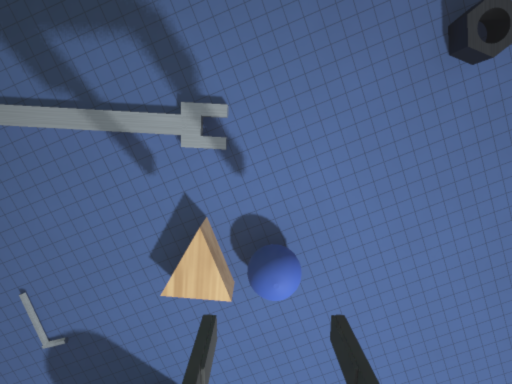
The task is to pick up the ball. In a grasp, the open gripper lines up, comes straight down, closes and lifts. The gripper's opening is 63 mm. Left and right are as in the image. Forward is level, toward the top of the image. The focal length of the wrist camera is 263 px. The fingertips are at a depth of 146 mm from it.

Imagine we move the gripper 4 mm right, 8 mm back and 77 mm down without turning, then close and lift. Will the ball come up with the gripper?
Yes

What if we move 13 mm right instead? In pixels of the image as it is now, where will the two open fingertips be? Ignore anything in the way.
[240, 326] and [353, 327]

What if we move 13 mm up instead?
[213, 344] and [337, 344]

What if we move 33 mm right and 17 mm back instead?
[276, 352] and [387, 353]

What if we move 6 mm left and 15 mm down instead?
[210, 310] and [313, 310]

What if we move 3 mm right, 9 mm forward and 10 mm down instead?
[224, 300] and [331, 301]
